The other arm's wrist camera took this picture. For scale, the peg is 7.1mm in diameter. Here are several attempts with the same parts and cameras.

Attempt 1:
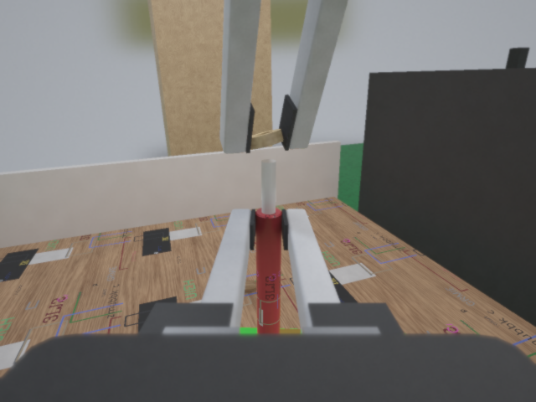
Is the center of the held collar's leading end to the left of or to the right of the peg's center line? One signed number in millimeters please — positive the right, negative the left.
-1
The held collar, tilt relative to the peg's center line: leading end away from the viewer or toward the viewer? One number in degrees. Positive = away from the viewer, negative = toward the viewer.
-5
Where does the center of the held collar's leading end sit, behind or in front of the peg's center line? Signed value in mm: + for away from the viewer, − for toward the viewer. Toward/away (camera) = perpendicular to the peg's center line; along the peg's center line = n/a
3
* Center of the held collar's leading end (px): [266, 144]
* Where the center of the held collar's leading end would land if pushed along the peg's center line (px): [266, 159]

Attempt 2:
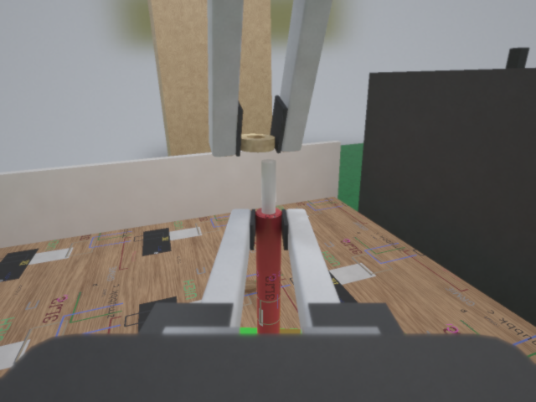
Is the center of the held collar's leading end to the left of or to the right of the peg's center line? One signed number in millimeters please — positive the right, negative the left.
-6
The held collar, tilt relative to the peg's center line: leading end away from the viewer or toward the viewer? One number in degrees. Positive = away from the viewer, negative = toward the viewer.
0
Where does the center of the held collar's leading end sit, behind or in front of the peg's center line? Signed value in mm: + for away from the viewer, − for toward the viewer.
-3
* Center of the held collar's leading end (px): [255, 148]
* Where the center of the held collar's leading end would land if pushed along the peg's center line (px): [255, 162]

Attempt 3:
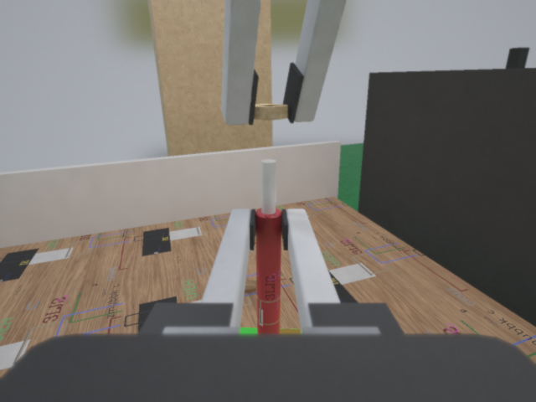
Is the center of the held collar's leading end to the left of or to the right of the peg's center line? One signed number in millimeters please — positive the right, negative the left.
0
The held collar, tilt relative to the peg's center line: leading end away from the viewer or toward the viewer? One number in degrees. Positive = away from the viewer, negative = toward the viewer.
0
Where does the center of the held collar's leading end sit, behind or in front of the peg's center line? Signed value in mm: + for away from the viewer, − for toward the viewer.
0
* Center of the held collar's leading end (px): [268, 117]
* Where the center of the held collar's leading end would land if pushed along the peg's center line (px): [268, 161]

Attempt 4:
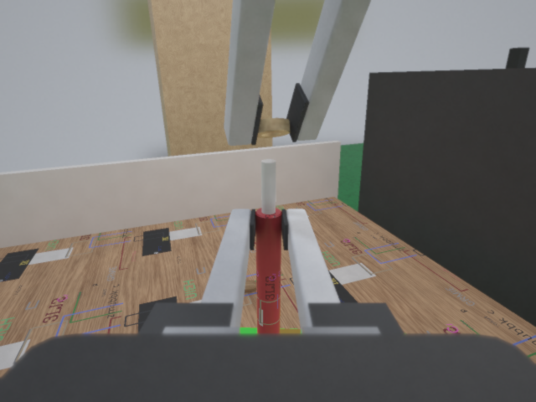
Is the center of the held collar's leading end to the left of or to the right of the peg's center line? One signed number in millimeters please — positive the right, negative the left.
1
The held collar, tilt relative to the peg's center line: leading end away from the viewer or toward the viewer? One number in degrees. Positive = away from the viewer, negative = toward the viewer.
-20
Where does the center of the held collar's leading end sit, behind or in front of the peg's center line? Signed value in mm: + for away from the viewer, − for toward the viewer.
-3
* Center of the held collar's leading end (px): [271, 134]
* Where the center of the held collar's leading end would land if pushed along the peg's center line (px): [271, 162]

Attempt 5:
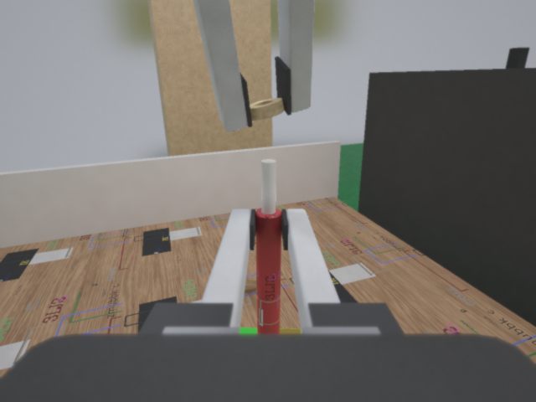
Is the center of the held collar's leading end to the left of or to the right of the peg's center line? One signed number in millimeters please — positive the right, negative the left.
-1
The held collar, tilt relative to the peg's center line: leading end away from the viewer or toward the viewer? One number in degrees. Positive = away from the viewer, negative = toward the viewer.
5
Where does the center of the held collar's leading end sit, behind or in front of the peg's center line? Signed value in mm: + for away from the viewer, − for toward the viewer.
3
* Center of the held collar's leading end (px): [266, 114]
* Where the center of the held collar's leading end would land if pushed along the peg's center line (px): [266, 159]

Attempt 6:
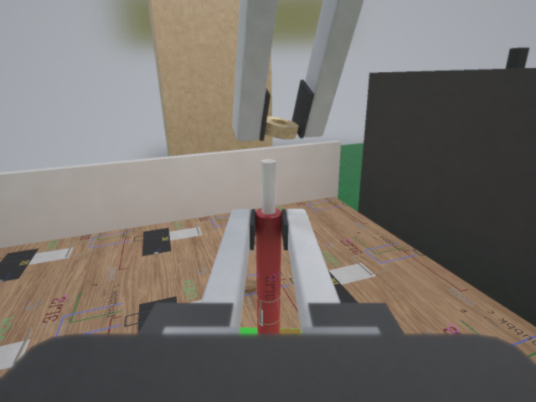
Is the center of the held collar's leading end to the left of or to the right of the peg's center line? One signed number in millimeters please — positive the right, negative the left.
4
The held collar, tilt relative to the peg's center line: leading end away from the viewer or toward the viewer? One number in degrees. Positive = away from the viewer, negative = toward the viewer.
6
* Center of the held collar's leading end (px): [277, 133]
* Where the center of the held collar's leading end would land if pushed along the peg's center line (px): [277, 161]

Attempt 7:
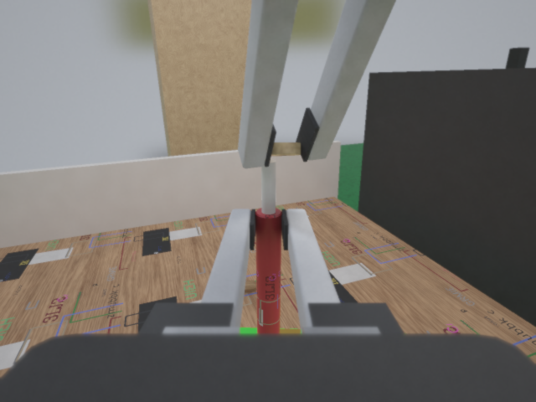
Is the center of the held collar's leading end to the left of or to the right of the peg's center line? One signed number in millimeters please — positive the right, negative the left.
7
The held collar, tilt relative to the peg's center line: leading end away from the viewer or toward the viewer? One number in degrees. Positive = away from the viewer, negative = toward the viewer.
-16
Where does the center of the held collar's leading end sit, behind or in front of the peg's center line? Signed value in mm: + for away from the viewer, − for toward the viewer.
0
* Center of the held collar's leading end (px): [282, 155]
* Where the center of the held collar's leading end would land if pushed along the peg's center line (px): [282, 160]

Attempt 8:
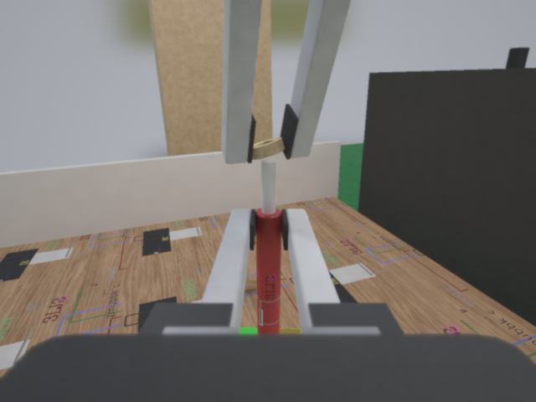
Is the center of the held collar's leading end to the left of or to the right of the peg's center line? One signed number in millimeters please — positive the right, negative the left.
0
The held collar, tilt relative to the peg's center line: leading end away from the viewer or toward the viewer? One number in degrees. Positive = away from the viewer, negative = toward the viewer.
-3
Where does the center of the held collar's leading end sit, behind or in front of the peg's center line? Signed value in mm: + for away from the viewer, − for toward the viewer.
2
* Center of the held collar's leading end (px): [267, 154]
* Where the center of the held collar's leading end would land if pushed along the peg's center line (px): [267, 160]
